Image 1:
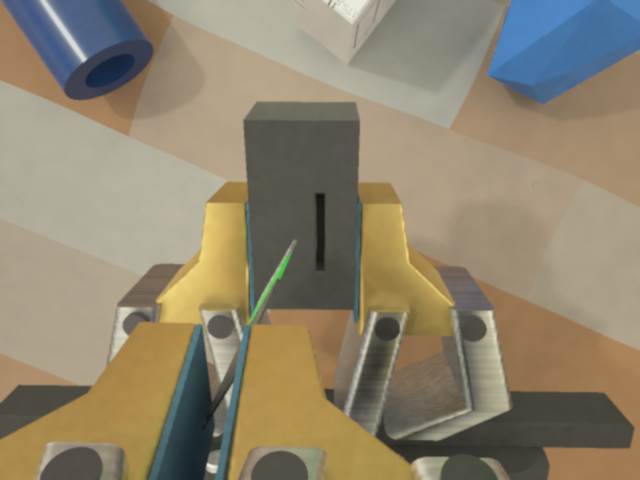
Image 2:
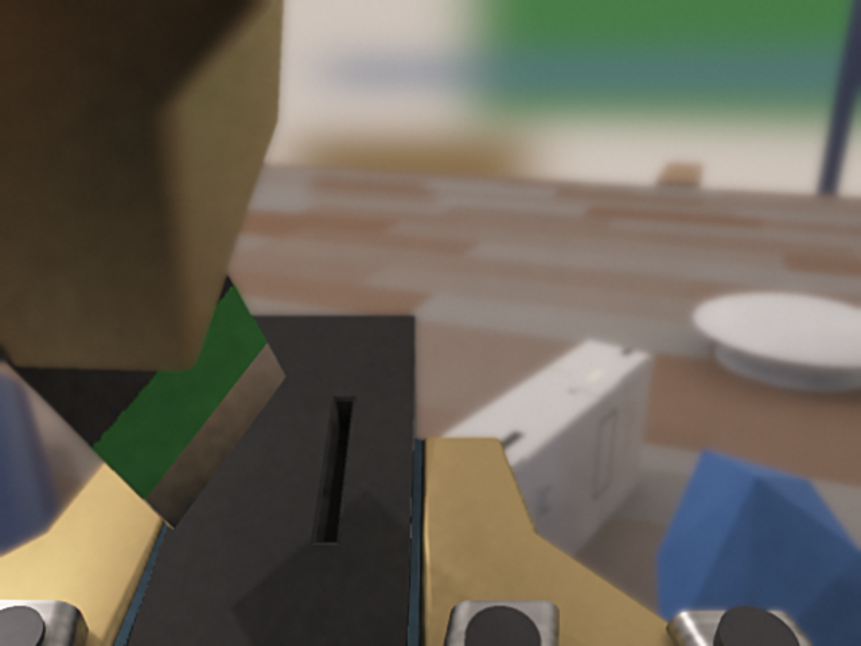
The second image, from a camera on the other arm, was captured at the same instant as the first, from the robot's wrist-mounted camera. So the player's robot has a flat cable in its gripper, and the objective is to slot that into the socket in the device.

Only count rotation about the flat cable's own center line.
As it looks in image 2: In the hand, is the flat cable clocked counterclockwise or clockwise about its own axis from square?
clockwise
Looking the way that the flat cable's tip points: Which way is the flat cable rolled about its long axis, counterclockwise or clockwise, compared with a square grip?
clockwise
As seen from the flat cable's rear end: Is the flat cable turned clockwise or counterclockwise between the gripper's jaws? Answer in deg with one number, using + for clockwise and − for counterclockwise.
25
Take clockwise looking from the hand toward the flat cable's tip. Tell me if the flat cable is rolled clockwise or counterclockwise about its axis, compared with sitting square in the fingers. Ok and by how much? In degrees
25 degrees clockwise
